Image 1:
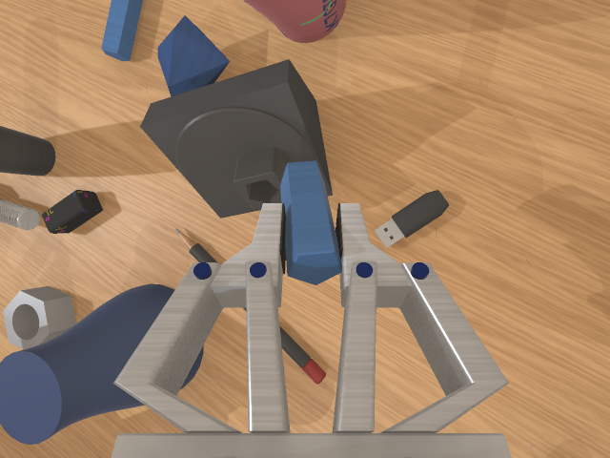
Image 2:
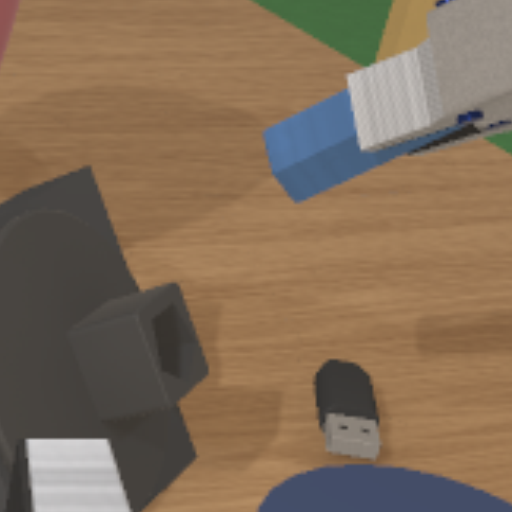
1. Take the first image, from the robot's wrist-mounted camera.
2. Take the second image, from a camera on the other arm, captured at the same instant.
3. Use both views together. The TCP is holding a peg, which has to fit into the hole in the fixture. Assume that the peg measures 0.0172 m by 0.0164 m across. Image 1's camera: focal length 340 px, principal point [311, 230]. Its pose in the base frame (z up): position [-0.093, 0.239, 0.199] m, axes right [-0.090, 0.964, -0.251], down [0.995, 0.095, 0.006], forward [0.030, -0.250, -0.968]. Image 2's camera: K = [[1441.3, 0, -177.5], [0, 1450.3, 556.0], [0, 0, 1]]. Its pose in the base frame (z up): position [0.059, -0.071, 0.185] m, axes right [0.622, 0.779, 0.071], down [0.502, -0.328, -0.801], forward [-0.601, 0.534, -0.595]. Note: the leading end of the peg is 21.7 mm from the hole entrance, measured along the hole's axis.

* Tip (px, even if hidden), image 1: [302, 177]
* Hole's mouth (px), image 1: [262, 192]
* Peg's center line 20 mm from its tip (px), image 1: [307, 212]
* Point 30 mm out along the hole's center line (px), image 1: [256, 242]
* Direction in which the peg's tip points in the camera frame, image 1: [-0.11, -0.72, 0.69]
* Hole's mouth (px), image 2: [174, 343]
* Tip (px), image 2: [281, 165]
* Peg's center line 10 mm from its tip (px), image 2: [325, 144]
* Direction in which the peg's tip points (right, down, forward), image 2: [-0.74, 0.28, 0.61]
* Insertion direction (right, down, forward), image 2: [-0.71, 0.13, 0.70]
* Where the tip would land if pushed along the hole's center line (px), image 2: [192, 195]
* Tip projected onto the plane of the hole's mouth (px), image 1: [303, 139]
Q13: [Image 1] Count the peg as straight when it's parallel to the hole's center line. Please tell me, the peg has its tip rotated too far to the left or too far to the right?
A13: Too far to the left.
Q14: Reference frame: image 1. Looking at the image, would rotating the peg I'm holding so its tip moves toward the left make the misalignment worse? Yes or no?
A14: Yes
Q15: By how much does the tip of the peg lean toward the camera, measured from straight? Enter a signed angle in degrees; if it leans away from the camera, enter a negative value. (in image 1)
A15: -9°
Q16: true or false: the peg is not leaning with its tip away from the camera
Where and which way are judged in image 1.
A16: false
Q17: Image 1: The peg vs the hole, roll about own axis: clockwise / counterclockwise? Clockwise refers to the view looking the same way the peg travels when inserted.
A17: Clockwise
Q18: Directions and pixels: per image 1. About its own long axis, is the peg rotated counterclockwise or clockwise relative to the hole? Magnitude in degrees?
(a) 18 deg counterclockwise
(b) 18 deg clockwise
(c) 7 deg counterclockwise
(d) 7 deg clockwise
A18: b
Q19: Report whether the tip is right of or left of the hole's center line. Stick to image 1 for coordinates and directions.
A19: Right
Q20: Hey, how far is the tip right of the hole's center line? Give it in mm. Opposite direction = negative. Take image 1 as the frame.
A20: 16
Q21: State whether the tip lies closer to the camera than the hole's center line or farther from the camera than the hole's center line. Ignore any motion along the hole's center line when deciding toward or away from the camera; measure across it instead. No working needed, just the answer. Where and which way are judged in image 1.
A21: Closer
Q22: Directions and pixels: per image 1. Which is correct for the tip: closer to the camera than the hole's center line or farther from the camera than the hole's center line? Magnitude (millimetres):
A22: 35 mm closer
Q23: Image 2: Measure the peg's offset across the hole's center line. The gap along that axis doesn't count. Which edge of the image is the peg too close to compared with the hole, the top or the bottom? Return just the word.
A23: top
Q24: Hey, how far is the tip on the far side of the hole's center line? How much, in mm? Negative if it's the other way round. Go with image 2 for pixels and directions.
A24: 25
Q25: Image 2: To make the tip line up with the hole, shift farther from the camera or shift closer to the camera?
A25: Closer
